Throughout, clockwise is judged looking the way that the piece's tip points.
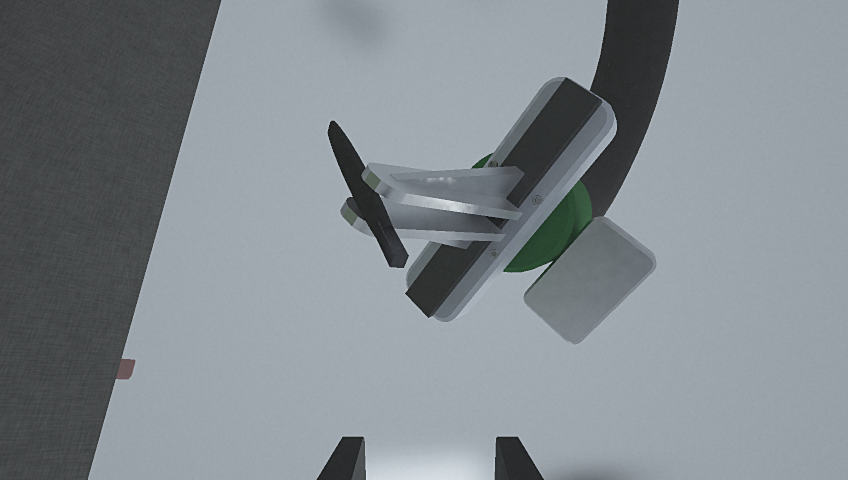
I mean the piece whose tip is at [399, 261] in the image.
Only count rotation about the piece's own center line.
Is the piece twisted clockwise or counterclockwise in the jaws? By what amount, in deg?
clockwise, 13°
